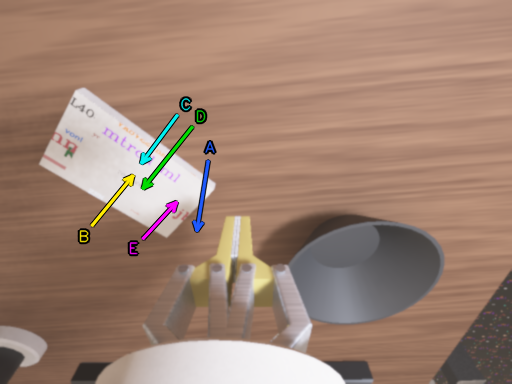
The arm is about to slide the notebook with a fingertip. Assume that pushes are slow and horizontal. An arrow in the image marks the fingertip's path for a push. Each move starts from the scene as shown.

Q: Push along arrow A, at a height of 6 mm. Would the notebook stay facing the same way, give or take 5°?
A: No

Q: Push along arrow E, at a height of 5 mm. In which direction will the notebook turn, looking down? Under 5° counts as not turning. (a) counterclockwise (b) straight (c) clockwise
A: a
